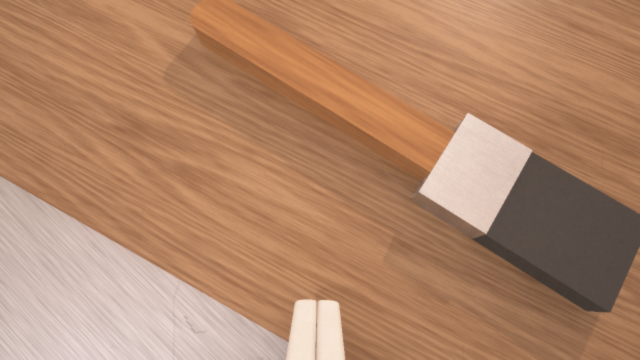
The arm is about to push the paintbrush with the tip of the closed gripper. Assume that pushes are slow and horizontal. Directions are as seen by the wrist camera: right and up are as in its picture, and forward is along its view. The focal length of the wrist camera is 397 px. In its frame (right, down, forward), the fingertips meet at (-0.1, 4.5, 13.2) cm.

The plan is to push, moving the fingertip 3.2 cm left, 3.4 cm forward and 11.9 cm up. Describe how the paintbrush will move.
It slides, and turns clockwise by about 15° (seen from above).

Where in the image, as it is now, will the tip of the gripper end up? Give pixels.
(241, 1)
